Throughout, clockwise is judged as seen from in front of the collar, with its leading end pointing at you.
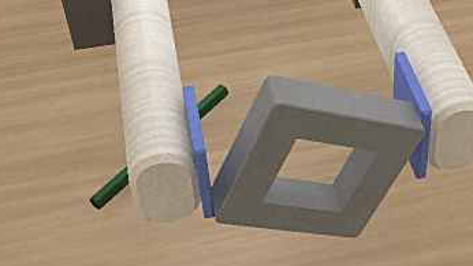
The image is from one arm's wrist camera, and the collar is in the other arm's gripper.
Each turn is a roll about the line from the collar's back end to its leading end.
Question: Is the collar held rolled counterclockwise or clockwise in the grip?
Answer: clockwise

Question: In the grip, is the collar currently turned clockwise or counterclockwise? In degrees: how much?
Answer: 25° clockwise

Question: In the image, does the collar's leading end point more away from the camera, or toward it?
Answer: toward
